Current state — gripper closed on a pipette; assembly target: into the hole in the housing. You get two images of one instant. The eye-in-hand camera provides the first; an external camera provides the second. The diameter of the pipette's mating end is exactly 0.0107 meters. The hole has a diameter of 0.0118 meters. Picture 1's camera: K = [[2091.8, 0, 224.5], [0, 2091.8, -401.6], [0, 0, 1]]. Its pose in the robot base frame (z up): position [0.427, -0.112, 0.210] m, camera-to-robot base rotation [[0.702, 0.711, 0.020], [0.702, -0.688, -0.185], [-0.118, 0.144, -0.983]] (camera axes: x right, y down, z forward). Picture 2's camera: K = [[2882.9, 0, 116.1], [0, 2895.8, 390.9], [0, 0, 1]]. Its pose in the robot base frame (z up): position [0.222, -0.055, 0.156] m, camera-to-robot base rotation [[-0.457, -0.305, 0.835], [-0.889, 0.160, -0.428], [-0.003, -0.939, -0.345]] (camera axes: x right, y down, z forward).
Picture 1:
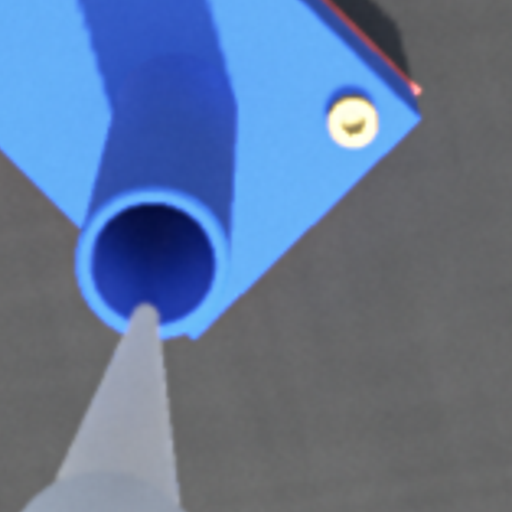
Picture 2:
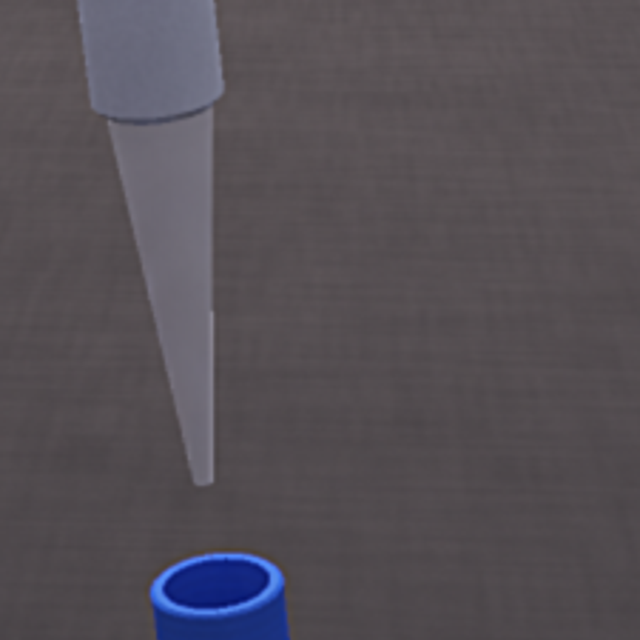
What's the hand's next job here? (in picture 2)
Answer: It's lined up and straight, so slide it straight in.
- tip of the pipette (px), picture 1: [145, 316]
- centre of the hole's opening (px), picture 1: [152, 263]
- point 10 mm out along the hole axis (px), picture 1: [146, 305]
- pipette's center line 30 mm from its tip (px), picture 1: [119, 479]
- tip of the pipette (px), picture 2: [203, 481]
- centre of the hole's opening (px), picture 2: [216, 583]
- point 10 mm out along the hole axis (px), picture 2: [206, 500]
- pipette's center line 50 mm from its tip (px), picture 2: [148, 26]
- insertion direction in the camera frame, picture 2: [0.12, 0.91, 0.40]
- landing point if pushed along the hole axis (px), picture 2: [216, 583]
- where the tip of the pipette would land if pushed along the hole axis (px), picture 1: [153, 265]
